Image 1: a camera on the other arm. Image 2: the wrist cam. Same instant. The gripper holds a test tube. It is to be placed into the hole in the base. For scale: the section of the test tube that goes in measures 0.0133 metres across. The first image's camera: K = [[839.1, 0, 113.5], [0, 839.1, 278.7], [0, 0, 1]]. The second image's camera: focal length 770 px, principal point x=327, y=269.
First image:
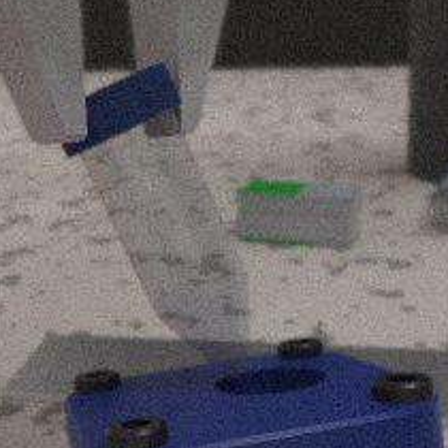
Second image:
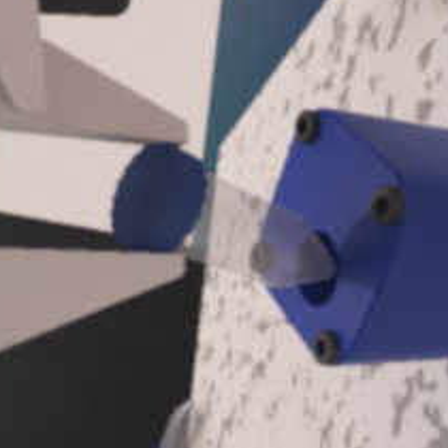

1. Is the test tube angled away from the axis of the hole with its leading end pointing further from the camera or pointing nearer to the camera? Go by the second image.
further
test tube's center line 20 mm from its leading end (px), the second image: x=249, y=236
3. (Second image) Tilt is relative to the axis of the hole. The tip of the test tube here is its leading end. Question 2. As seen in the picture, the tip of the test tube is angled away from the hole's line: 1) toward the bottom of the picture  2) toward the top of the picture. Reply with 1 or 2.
1
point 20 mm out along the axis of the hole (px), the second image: x=222, y=266
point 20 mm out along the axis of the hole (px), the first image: x=251, y=229
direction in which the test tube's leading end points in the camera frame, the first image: [0.43, 0.89, 0.13]
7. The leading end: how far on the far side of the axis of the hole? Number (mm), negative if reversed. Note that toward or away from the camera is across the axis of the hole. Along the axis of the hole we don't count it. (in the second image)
-5.2
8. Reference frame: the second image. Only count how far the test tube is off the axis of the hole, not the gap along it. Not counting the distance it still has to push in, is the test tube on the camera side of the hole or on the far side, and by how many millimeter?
On the camera side, 5.2 mm.
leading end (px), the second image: x=329, y=269
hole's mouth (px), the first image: x=269, y=380
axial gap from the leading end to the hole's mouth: 0.7 mm
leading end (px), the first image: x=238, y=372
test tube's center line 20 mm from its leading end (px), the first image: x=176, y=240
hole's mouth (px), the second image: x=316, y=268
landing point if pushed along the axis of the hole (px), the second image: x=332, y=269
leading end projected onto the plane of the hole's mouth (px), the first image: x=239, y=377
